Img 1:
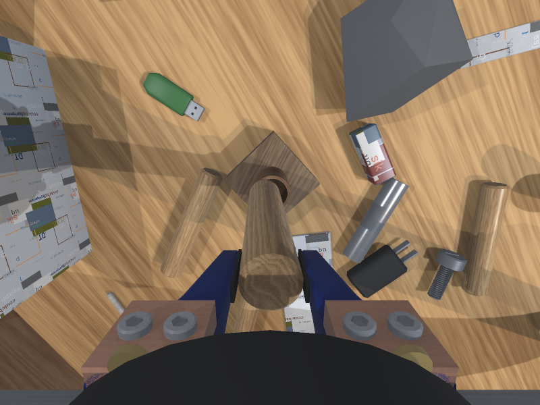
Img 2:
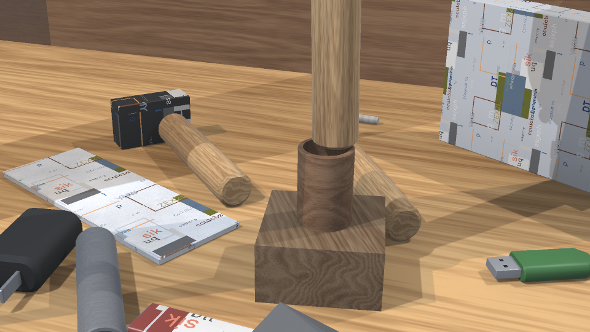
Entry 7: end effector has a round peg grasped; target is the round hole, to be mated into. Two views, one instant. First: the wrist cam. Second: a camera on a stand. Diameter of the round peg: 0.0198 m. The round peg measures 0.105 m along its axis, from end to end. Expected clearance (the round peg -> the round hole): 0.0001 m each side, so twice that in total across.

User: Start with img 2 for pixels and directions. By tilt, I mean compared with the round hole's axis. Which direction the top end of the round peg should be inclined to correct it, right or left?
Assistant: It should be inclined to the right.
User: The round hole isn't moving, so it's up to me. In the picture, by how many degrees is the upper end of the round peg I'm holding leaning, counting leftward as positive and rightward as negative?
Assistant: 2°
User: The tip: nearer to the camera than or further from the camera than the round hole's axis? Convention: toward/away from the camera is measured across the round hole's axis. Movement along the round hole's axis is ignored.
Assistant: further
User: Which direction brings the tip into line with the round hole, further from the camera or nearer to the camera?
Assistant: nearer
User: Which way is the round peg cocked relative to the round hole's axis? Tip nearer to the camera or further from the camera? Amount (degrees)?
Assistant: further, 1 degree
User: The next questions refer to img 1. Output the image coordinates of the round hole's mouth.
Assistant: (272,193)
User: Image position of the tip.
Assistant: (264,193)
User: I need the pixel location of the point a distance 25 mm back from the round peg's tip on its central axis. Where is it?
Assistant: (265,205)
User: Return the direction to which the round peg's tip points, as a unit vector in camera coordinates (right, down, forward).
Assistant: [-0.04, -0.29, 0.96]
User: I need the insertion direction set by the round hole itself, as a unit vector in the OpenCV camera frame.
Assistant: [0.00, -0.29, 0.96]
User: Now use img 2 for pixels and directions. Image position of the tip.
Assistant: (335,142)
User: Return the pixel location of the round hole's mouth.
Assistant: (326,146)
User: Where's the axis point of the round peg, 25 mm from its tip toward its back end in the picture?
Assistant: (335,87)
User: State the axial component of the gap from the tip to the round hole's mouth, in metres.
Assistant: 0.001 m
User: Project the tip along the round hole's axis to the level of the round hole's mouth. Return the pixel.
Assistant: (335,144)
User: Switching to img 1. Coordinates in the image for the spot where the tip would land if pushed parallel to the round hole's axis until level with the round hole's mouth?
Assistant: (264,193)
